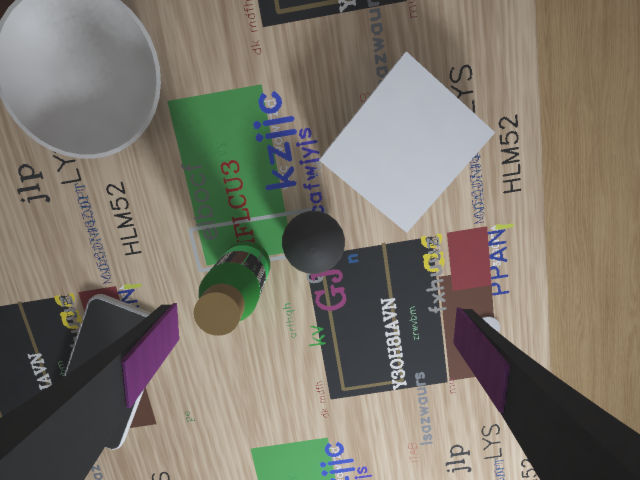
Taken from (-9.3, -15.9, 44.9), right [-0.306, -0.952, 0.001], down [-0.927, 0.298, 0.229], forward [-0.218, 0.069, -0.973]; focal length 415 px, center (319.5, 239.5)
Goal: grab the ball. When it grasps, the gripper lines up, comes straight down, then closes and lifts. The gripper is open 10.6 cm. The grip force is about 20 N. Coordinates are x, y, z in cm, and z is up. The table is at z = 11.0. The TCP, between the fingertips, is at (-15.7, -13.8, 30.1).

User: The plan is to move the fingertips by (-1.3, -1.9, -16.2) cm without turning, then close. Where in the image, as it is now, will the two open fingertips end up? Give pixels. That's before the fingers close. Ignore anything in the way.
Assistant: (277, 241) and (415, 243)

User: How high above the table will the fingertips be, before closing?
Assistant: 2.9 cm

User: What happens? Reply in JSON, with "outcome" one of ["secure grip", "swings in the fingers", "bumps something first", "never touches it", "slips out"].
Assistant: {"outcome": "secure grip"}

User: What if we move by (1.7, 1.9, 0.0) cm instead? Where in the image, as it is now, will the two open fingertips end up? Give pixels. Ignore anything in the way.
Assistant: (113, 295) and (394, 299)

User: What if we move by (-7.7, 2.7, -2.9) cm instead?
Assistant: (206, 449) and (418, 452)

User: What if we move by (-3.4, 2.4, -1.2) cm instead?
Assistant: (165, 395) and (410, 398)

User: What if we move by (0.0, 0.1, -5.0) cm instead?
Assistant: (210, 279) and (421, 282)

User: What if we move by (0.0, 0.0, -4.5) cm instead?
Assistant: (209, 282) and (425, 285)

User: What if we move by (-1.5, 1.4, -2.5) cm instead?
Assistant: (179, 336) and (414, 339)

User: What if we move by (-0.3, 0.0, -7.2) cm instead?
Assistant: (223, 272) and (415, 275)

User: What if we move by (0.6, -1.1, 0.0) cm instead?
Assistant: (198, 298) and (478, 302)
